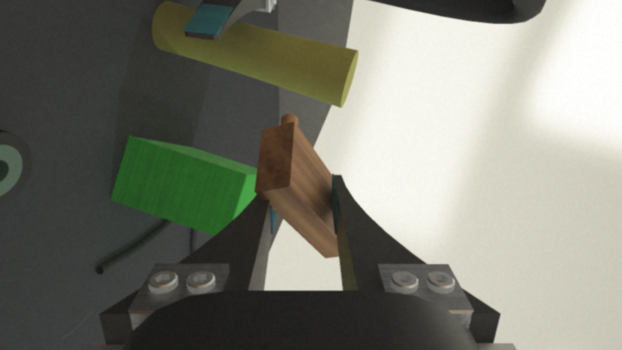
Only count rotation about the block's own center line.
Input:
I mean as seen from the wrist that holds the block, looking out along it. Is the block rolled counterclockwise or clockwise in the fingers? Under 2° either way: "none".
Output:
counterclockwise
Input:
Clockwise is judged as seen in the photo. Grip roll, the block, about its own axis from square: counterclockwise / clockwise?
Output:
counterclockwise
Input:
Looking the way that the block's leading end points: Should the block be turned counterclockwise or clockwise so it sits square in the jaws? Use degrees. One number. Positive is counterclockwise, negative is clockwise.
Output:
-24
